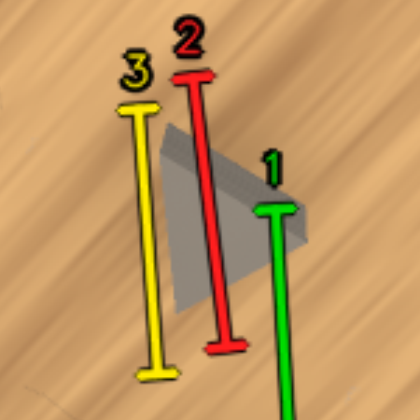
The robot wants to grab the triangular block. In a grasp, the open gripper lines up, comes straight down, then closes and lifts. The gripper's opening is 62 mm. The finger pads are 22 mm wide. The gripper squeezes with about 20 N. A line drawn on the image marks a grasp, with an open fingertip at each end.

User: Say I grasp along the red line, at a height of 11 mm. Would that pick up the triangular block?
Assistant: Yes
